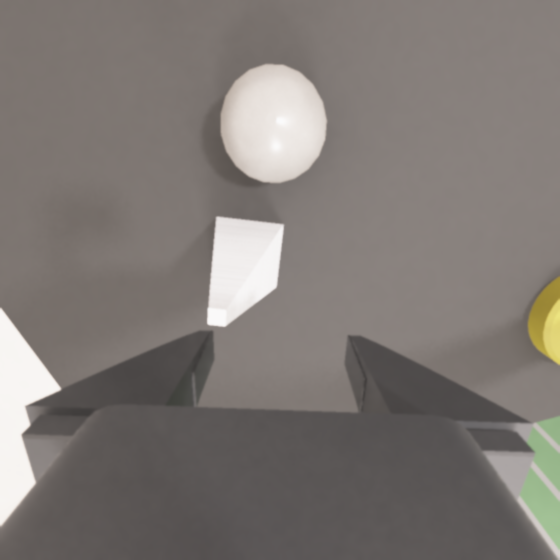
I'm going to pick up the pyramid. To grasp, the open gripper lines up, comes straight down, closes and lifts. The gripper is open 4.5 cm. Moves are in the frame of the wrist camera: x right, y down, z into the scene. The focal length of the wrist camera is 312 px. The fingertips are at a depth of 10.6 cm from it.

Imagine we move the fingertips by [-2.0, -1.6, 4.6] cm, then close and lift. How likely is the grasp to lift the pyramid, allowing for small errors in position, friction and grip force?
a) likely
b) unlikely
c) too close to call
a

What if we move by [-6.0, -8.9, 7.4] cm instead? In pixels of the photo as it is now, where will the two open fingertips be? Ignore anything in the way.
[136, 164] and [214, 166]

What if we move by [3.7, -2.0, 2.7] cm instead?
[314, 285] and [419, 288]
